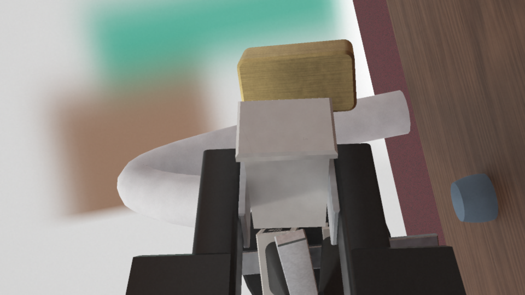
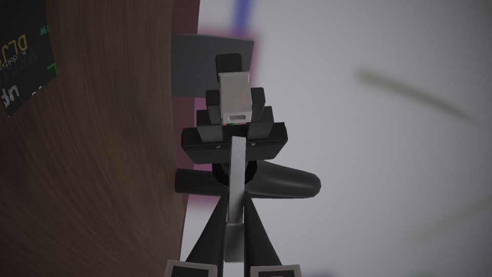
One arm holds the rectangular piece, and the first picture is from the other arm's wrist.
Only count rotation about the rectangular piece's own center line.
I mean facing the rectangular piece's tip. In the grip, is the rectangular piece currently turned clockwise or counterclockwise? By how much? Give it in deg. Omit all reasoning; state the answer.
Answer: counterclockwise, 12°
